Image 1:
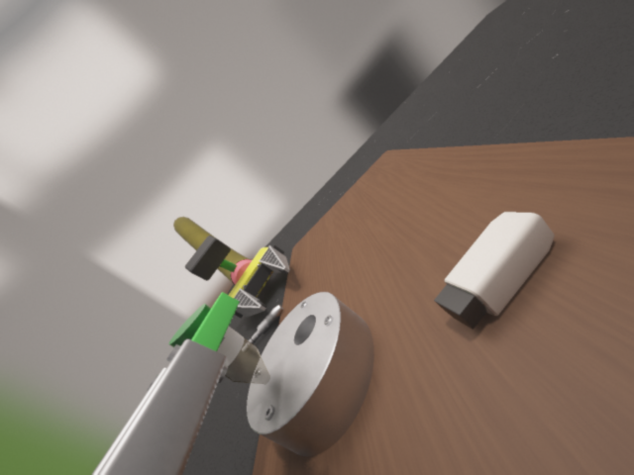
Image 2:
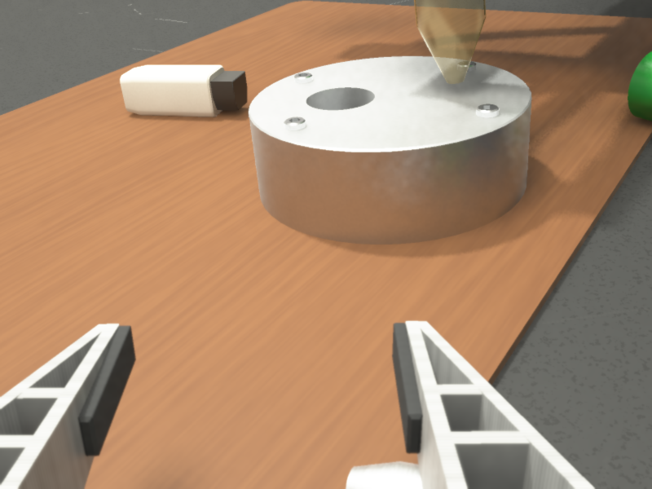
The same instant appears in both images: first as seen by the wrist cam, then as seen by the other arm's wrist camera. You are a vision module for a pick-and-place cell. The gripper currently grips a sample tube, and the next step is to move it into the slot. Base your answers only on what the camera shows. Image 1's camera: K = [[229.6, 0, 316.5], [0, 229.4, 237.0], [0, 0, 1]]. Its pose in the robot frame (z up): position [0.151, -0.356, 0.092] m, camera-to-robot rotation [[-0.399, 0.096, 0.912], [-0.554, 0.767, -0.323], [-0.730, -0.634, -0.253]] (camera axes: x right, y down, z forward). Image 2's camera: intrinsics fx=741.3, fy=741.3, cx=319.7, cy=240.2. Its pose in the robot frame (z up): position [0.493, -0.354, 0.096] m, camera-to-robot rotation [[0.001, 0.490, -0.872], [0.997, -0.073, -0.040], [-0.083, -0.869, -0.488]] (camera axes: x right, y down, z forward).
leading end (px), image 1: x=267, y=379
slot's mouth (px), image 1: x=304, y=329
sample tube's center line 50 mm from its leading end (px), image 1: x=194, y=327
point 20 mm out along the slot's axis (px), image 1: x=279, y=311
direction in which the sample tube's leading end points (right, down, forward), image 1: [0.67, 0.69, 0.27]
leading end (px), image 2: x=455, y=81
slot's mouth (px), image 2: x=340, y=98
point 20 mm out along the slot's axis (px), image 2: x=335, y=28
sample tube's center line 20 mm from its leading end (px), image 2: x=450, y=9
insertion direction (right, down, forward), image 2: [0.08, 0.87, 0.49]
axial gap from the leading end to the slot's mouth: 2.4 mm
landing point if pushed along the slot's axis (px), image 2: x=455, y=89
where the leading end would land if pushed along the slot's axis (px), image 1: x=270, y=381
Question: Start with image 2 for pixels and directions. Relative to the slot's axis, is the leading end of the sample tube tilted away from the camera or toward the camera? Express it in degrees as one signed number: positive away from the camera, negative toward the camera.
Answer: -2.4
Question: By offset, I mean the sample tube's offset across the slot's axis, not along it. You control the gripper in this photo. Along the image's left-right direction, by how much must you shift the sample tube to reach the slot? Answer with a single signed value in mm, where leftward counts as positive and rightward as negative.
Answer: +32.9 mm
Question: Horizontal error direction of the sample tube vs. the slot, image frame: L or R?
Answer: R
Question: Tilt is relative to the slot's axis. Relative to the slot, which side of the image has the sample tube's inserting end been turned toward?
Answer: Right
